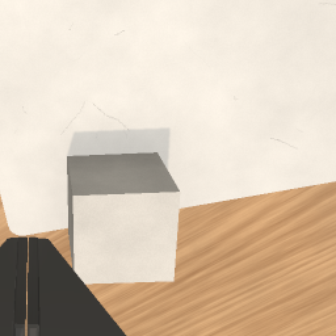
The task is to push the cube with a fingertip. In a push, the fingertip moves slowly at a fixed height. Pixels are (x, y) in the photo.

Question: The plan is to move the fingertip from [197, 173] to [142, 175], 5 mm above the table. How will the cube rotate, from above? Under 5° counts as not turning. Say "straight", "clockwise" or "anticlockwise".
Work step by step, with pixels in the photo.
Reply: In the photo, it goes mostly left.
The center of mass is at [117, 215]. Projected to the push's height, it's at [112, 197].
The push's line passes above the center of mass.
Pushing left, above the center of mass, turns it counterclockwise.
Answer: anticlockwise
